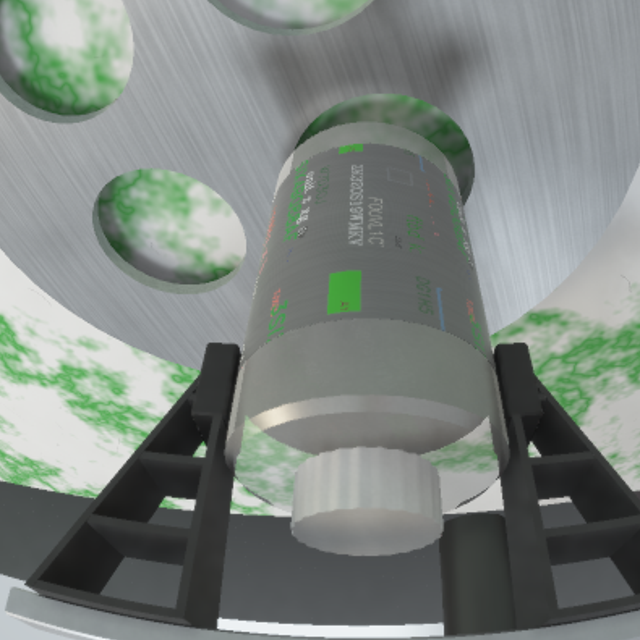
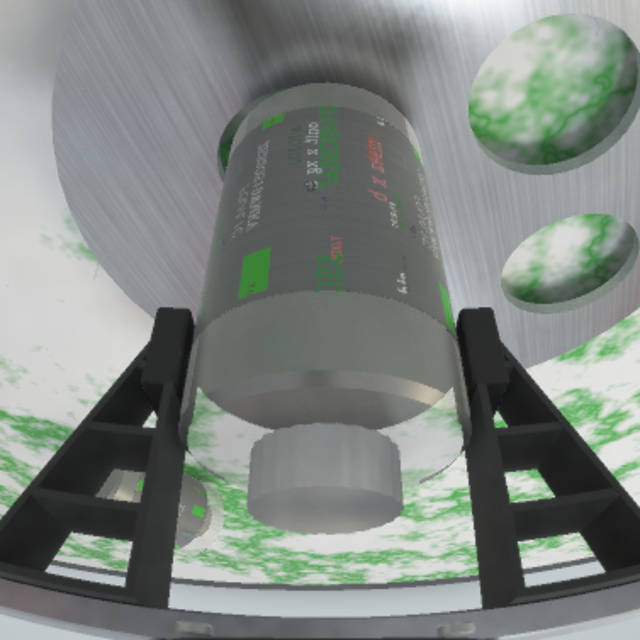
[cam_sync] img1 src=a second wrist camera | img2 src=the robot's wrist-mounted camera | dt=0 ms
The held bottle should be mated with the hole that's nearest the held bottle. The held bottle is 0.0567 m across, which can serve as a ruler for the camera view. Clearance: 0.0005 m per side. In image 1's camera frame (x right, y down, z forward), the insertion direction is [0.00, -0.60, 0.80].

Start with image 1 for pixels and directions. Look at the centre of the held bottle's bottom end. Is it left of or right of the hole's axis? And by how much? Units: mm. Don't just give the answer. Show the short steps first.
Leading end at (367,198), hole at (383,177)
Gap along the axis ≈ 4.4 mm
Pushed straight in, it lands at (367,190)
Its miss has a component of 16.0 px left
Scale that way ≈ 3.18 px/mm
Offset = 16.0 / 3.18 = 5.0 mm
Answer: Left, 5.0 mm

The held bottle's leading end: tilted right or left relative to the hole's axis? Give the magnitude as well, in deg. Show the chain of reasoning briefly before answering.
Leading end at (367,198)
50 mm back along its center line: (367,320)
If it were straight, that would be at (367,319)
The difference has a component of 0.1 px right
At about 4.11 px/mm, that's 0.1 / 4.11 = 0.0 mm
Its rear end leans asin(0.0 / 50) = 0° that way
Answer: 0°

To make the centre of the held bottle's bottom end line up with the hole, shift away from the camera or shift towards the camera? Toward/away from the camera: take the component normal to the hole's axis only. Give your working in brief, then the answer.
Image 1: leading end at (367,198), hole at (383,177)
Image 2: leading end at (325,162), hole at (309,166)
Let g be the gap along the axis, d the offset away from image 1's camera, and s the offset to the right in image 1
s ≈ -5.0 mm
In image 1 it looks 6.5 mm out along the axis: 0.56 g + 0.83 d + 0.02 s = 6.5
In image 2 it looks -1.4 mm out along the axis: 0.62 g - 0.78 d + 0.05 s = -1.4
Solving: g = 4.4 mm, d = 5.0 mm
Answer: Towards
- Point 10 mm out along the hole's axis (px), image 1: (383,195)
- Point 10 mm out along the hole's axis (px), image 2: (308,187)
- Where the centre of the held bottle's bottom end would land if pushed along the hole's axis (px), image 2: (325,153)
